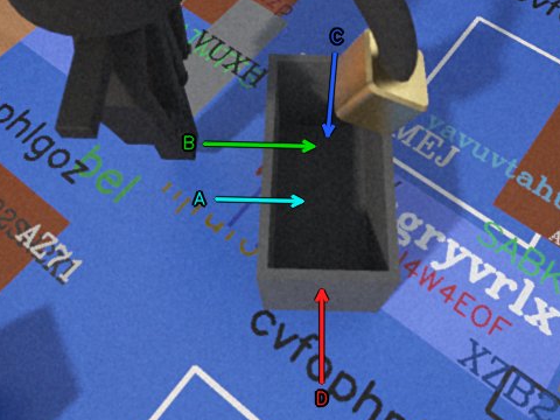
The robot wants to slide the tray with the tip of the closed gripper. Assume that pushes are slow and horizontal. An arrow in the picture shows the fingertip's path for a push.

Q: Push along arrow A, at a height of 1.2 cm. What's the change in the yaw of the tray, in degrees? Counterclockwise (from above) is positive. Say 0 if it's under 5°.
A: 0
